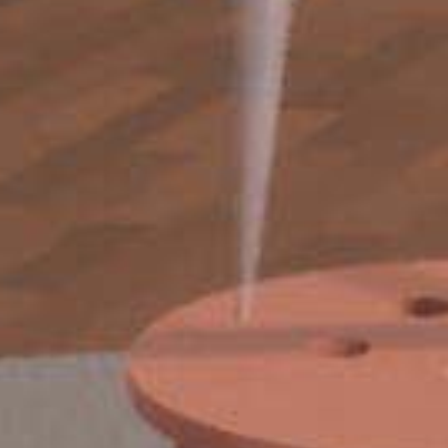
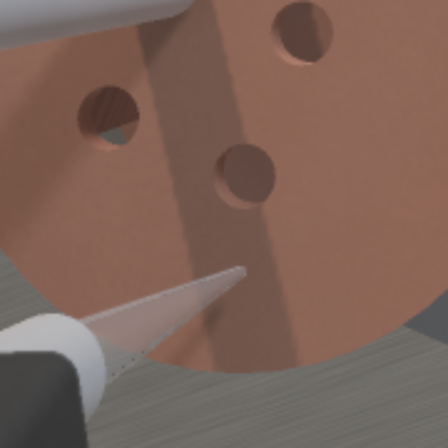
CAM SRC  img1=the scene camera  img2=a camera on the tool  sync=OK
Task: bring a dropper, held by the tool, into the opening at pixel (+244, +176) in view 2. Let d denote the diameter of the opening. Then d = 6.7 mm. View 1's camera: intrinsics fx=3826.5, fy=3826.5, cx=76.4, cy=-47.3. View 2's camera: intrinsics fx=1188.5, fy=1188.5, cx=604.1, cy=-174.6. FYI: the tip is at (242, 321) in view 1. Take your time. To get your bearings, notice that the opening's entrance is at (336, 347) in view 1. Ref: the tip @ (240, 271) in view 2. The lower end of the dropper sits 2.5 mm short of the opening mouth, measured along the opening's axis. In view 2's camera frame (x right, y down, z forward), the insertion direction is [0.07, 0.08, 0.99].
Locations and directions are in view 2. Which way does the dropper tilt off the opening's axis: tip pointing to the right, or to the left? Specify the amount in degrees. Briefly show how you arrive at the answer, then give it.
Tip at (240, 271)
20 mm back along its center line: (147, 322)
If it were straight, that would be at (152, 342)
The difference has a component of 5.7 px to the left
At about 11.55 px/mm, that's 5.7 / 11.55 = 0.5 mm
Its back end leans asin(0.5 / 20) = 1° that way, so its tip points to the right
=> right, 1°
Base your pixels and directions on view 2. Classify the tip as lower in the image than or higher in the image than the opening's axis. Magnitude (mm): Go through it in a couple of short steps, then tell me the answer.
Tip at (240, 271), opening at (244, 176)
Gap along the axis ≈ 2.5 mm
Pushed straight in, it lands at (250, 264)
Its miss has a component of 88.3 px toward the bottom of the picture
Scale that way ≈ 9.91 px/mm
Offset = 88.3 / 9.91 = 8.9 mm
=> lower, 8.9 mm
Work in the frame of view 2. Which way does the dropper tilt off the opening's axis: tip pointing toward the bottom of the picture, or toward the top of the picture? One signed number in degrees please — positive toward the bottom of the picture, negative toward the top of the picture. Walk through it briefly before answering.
Tip at (240, 271)
20 mm back along its center line: (147, 322)
If it were straight, that would be at (152, 342)
The difference has a component of 19.5 px toward the top of the picture
At about 12.24 px/mm, that's 19.5 / 12.24 = 1.6 mm
Its back end leans asin(1.6 / 20) = 5° that way, so its tip points toward the bottom of the picture
=> 5
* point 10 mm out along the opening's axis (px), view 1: (334, 246)
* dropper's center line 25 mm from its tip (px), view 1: (257, 65)
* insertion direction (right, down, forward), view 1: [0.04, 0.98, 0.19]
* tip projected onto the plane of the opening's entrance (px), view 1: (243, 346)
